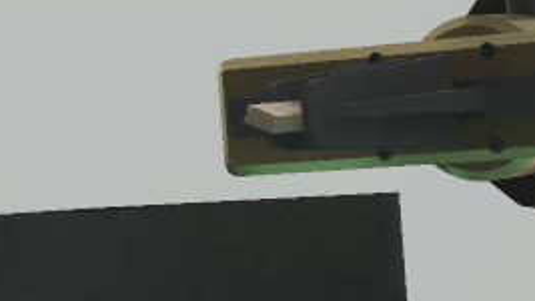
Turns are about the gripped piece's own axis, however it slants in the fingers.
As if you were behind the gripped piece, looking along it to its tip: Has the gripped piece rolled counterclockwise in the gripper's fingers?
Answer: yes
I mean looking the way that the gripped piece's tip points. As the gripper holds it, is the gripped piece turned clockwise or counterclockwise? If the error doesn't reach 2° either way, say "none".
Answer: counterclockwise
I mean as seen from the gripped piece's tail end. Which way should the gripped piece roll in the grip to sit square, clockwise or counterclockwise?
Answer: clockwise
